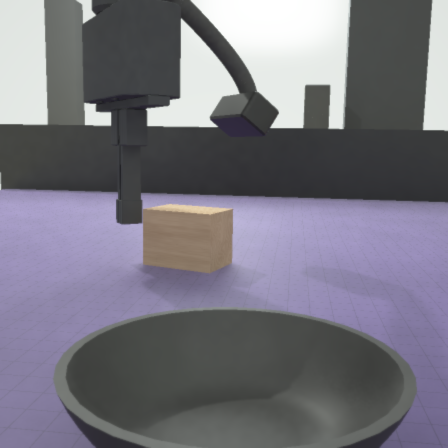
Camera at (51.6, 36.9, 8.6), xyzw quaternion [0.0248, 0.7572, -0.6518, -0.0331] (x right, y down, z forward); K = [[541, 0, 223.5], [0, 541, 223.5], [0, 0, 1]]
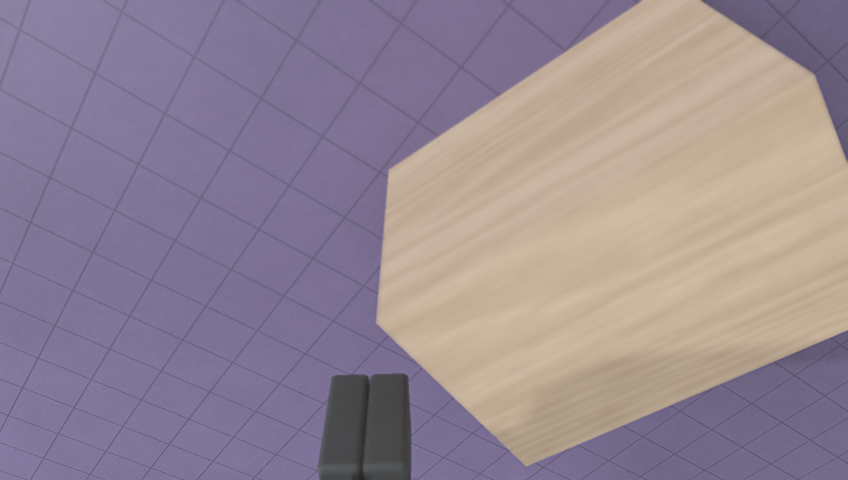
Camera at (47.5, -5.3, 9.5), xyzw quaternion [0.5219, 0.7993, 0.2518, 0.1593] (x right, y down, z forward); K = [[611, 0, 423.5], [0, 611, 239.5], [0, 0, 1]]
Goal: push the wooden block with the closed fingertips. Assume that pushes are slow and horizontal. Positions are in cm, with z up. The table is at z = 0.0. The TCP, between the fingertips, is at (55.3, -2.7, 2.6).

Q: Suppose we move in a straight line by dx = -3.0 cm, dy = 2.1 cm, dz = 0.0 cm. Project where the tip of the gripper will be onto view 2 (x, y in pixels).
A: (577, 320)

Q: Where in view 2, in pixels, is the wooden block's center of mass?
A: (598, 226)

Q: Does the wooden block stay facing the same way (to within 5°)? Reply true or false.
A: false

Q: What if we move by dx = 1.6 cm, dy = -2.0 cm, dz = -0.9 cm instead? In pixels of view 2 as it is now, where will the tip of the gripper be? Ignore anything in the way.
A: (243, 393)
